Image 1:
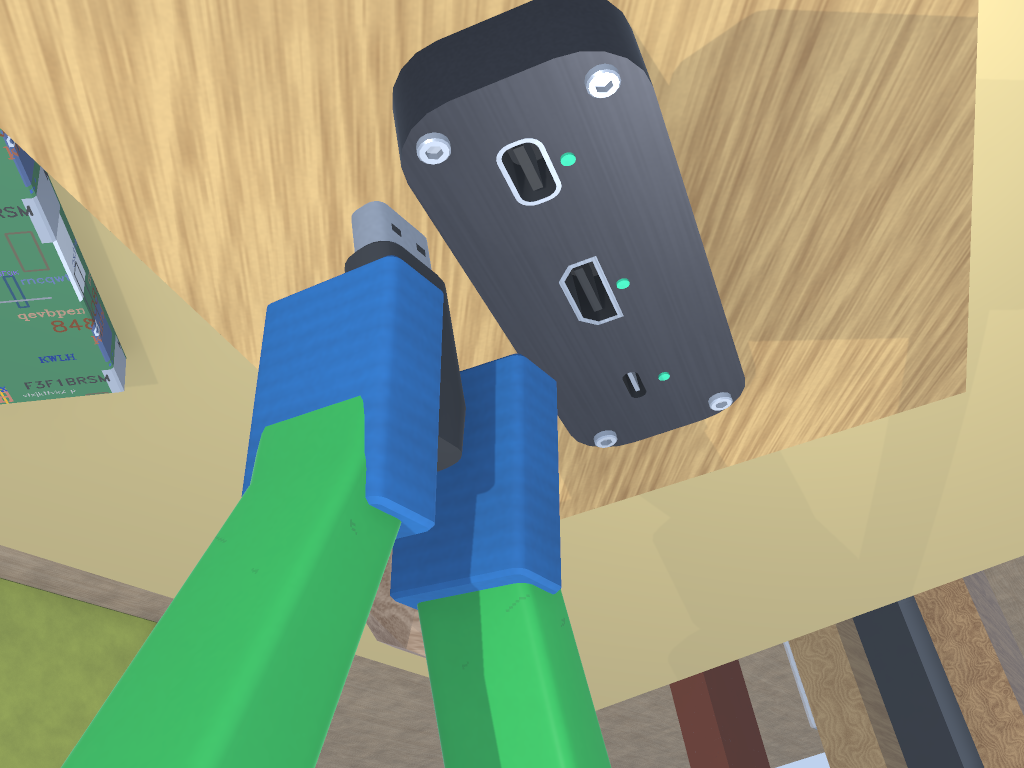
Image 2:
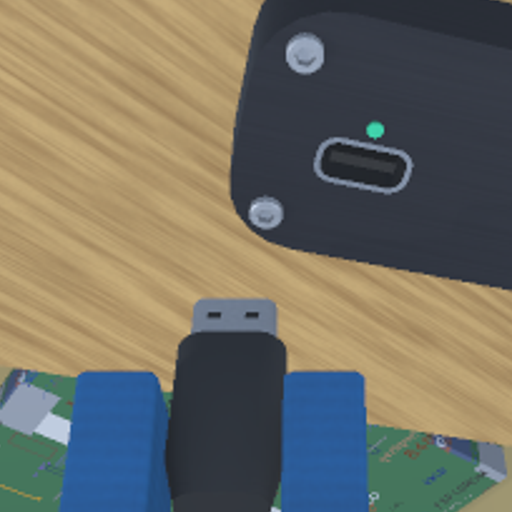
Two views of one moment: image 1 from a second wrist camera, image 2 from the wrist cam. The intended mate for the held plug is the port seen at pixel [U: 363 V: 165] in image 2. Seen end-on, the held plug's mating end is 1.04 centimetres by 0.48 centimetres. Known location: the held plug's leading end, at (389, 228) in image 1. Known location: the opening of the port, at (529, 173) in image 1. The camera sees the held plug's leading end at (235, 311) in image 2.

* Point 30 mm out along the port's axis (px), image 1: (574, 355)
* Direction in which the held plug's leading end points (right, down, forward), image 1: [-0.16, -0.81, 0.56]
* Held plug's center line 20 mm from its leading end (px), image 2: (226, 432)
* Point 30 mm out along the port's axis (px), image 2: (372, 334)
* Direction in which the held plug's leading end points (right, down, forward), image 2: [0.00, -0.77, 0.64]
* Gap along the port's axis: 0.013 m
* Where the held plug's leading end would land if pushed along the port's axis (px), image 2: (240, 245)
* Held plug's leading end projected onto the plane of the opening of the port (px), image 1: (379, 152)
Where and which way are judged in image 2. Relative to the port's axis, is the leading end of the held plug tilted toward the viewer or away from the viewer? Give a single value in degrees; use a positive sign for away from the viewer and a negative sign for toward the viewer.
0.0
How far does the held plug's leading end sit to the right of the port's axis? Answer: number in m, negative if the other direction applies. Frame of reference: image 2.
-0.016
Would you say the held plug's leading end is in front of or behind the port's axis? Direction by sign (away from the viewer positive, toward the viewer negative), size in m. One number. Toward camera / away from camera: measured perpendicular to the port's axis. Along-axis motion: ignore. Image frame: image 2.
0.013
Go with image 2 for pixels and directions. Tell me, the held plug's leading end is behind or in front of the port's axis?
Behind
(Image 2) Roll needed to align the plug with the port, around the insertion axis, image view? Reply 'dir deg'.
cw 13.4
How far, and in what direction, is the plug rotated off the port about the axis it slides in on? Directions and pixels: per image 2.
13.4 degrees counterclockwise
